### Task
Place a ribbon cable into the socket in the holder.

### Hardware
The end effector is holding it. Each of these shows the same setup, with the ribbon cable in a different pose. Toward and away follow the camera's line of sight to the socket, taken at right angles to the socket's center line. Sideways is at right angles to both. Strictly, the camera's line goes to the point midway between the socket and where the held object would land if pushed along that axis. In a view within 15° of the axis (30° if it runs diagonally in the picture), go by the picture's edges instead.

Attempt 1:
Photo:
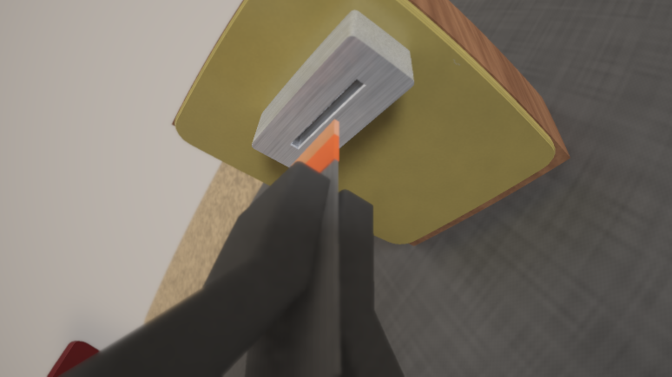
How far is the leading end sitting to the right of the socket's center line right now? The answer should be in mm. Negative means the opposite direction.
-3.3

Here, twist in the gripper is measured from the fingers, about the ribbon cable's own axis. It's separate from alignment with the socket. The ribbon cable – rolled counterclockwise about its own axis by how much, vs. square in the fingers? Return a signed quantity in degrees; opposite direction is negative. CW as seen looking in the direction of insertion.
+1

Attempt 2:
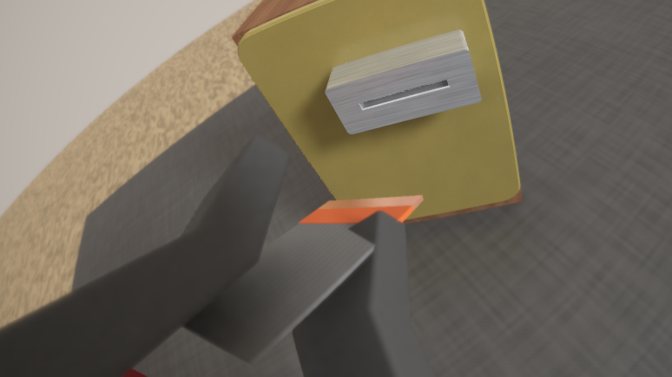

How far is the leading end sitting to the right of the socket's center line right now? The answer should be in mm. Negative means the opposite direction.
-5.5

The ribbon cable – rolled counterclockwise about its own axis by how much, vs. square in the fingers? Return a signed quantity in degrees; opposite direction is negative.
-21

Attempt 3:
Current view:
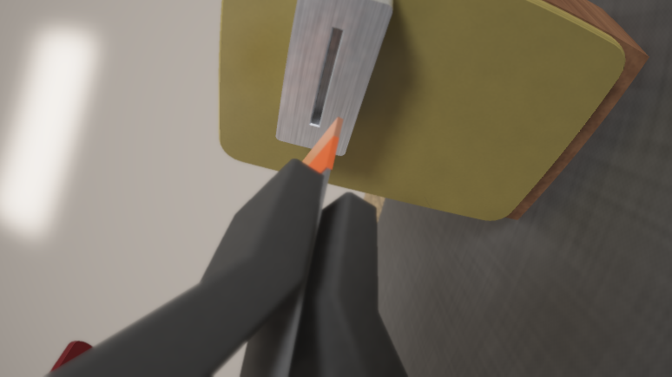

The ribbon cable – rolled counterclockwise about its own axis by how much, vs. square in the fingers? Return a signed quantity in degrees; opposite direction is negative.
+9

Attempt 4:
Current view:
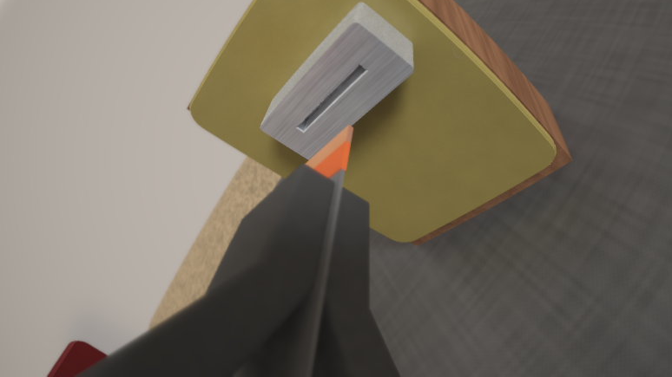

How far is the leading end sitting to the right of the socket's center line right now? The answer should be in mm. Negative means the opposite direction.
0.0

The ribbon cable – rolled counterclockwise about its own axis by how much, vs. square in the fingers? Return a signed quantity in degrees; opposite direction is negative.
0

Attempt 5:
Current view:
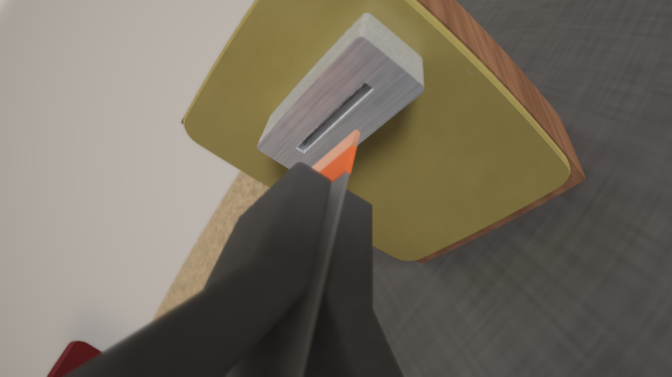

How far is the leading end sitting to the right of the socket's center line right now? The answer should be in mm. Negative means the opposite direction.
-0.1

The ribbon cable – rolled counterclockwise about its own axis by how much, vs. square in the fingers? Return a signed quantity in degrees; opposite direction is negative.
0

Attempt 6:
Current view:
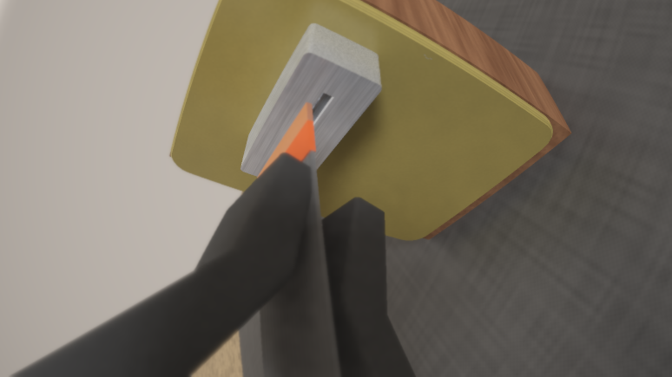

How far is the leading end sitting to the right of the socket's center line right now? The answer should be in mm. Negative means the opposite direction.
-3.7

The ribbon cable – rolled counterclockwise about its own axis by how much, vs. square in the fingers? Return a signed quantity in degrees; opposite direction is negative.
+8

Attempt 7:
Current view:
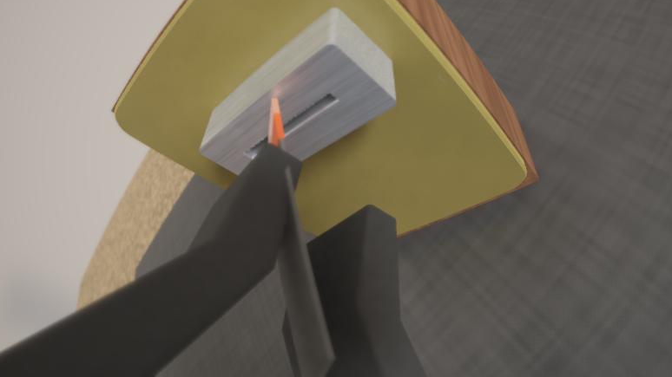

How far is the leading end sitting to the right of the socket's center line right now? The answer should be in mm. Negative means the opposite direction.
-2.2

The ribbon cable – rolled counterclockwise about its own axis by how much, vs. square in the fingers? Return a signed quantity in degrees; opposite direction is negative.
+29

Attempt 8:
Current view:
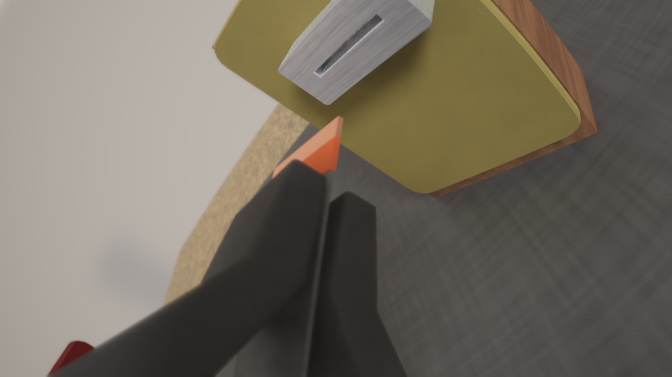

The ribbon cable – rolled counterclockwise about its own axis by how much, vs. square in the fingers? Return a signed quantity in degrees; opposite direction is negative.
0
